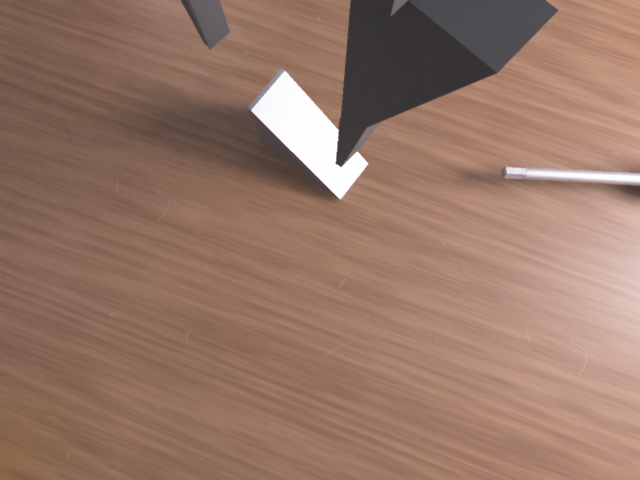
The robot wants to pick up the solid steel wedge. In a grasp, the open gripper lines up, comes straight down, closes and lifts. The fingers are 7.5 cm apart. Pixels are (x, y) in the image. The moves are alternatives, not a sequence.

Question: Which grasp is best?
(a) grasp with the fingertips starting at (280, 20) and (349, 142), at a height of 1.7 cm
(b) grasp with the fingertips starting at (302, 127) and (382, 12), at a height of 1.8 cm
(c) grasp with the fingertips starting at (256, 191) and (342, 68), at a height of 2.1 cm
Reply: (c)

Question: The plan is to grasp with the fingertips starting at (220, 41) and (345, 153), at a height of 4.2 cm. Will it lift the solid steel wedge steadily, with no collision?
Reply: No.

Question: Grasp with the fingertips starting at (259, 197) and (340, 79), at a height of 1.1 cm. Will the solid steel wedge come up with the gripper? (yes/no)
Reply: yes

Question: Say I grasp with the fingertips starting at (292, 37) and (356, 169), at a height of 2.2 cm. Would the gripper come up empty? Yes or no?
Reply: Yes

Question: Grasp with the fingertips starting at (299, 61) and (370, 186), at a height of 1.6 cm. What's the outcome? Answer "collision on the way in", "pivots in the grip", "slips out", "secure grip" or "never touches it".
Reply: slips out

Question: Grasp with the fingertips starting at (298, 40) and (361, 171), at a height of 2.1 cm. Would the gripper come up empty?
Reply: Yes.

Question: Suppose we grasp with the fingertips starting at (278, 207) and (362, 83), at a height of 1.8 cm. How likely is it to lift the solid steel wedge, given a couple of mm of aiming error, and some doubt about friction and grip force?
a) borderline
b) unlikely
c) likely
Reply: a
